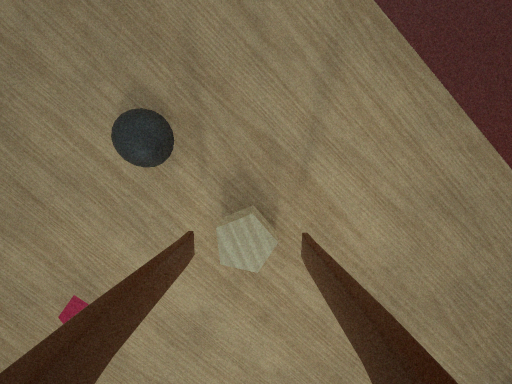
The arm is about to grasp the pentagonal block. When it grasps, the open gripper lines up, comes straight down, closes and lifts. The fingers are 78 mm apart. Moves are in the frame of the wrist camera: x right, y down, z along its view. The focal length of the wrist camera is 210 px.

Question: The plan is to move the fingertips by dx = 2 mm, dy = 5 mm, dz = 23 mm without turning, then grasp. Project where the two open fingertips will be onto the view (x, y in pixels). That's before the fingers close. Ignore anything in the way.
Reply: (204, 242) and (297, 243)

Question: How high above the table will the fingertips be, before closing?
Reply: 15 mm

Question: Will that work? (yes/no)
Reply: yes

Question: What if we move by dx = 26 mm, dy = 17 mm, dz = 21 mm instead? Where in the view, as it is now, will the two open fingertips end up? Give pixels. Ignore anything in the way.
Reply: (232, 257) and (326, 259)
